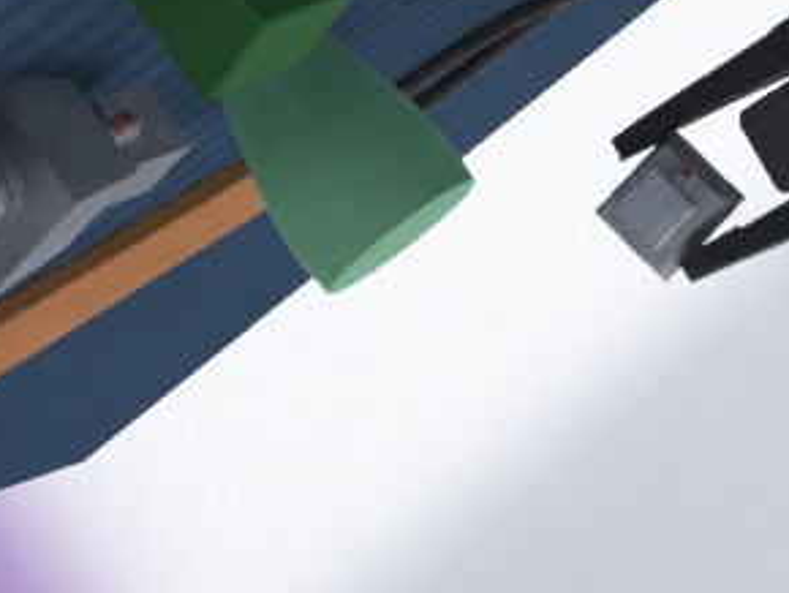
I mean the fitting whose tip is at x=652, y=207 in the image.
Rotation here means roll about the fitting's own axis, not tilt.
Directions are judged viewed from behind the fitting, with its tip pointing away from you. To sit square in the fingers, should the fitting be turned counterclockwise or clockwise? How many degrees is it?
counterclockwise, 16°

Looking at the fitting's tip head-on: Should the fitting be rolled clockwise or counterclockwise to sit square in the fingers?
clockwise

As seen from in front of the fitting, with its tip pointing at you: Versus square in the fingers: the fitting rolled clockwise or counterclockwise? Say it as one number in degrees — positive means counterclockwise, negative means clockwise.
16
